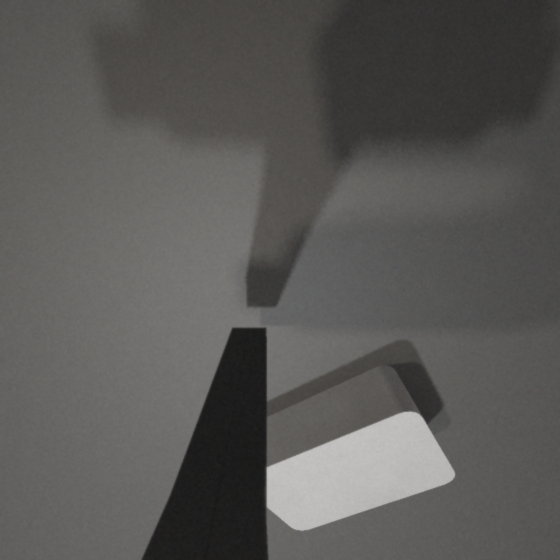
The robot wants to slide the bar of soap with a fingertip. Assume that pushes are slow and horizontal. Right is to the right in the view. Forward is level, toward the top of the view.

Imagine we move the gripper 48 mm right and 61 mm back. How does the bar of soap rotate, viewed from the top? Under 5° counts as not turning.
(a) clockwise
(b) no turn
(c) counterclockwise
a

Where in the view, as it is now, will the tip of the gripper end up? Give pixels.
[359, 447]
